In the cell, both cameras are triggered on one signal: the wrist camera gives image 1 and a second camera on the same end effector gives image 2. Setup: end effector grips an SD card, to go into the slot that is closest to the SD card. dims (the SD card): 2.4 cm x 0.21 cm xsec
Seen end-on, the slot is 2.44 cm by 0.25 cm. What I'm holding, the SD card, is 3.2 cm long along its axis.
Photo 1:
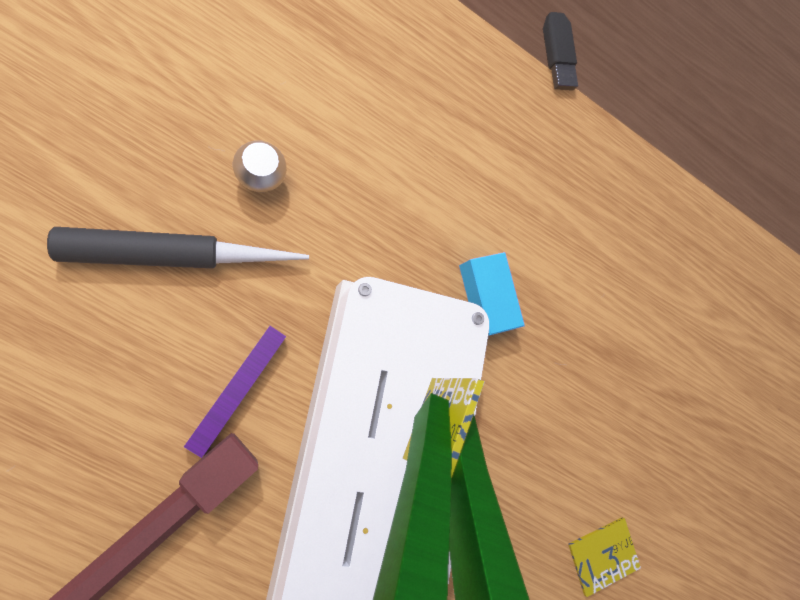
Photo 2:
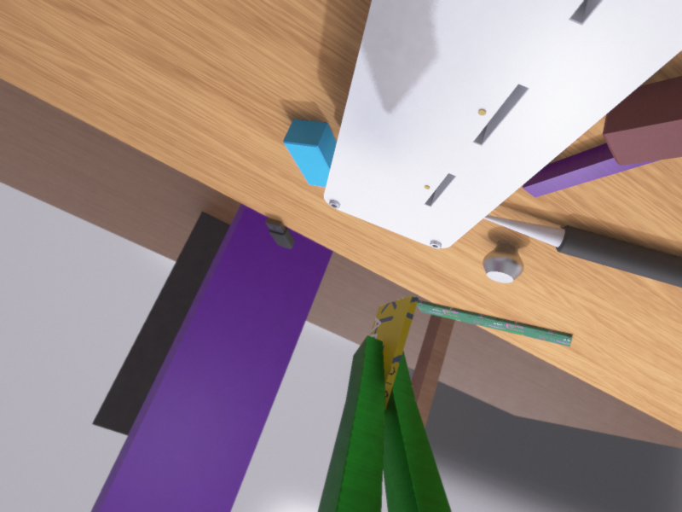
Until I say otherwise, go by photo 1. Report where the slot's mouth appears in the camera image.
(378,404)

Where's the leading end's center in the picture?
(420,418)

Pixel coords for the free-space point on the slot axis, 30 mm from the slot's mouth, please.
(402,408)

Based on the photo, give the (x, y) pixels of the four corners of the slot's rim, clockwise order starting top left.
(381,370), (388,371), (374,438), (368,437)

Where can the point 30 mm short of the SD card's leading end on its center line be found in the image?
(460,428)

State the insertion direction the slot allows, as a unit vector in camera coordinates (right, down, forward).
[-0.29, 0.14, 0.95]

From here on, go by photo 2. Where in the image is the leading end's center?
(397,302)

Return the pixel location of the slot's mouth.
(438,191)

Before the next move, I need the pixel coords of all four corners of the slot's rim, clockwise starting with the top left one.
(448,173), (455,176), (430,206), (424,204)

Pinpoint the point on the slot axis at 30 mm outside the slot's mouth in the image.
(413,269)

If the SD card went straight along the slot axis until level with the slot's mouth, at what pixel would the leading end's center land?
(435,186)

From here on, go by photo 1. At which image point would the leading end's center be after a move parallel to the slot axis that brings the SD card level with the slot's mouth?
(382,410)

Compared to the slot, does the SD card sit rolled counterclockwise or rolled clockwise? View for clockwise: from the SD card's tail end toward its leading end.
clockwise

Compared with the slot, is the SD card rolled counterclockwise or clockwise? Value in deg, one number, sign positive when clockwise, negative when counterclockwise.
11

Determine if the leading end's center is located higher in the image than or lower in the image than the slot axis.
lower

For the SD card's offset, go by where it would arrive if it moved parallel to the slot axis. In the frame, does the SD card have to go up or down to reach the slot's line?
It has to go up in the frame.

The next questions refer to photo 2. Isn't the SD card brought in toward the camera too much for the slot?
Yes

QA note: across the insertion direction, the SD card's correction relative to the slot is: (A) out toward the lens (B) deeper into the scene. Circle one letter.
B
